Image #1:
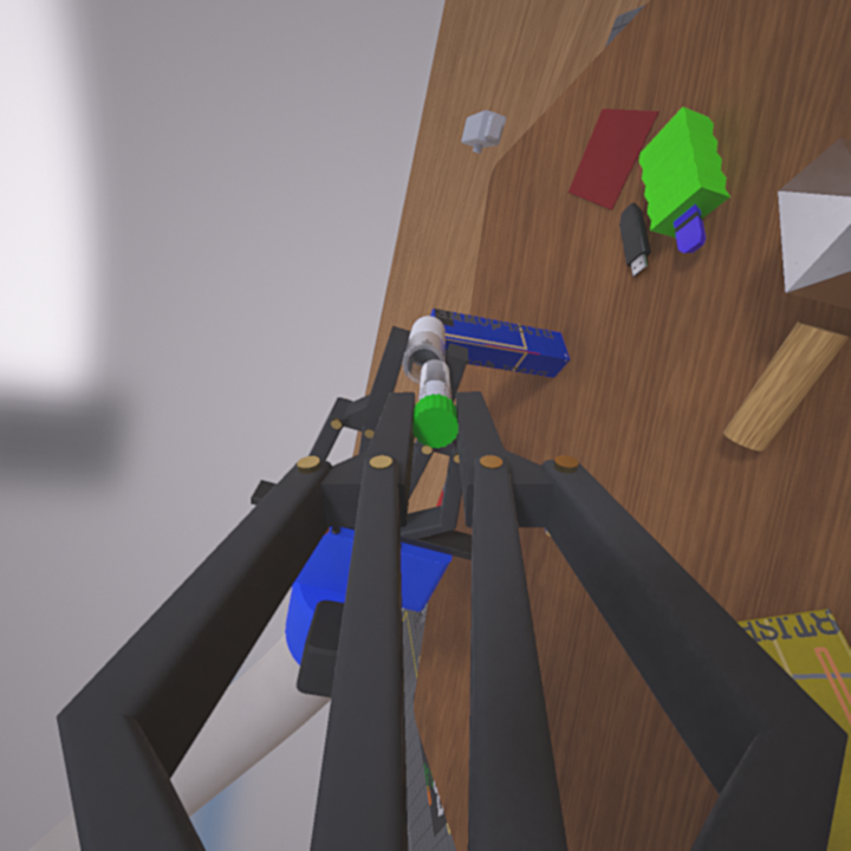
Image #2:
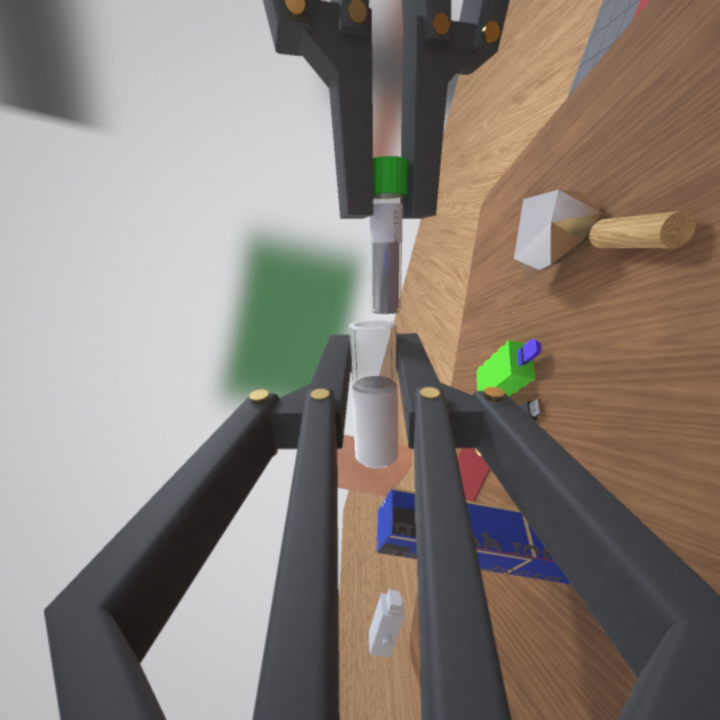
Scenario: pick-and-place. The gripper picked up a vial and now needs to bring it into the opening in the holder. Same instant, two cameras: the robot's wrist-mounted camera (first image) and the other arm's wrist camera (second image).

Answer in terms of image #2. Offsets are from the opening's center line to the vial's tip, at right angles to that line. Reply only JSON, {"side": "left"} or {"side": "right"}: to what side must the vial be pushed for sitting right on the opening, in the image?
{"side": "left"}
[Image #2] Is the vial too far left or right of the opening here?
right
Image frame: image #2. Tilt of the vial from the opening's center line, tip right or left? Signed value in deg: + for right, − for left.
-1
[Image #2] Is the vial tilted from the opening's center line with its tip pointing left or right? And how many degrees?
1° left
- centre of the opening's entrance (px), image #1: (423, 365)
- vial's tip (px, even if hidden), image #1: (435, 372)
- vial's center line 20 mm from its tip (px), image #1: (435, 392)
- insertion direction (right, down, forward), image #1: [0.05, -0.44, 0.90]
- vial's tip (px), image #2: (385, 312)
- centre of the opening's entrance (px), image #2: (372, 323)
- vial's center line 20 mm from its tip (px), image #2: (385, 249)
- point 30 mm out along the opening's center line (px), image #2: (369, 230)
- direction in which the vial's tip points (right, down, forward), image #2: [0.02, 0.96, 0.29]
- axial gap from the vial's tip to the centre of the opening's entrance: 3.9 mm
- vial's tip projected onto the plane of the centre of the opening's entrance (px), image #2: (386, 323)
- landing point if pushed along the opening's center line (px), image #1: (435, 368)
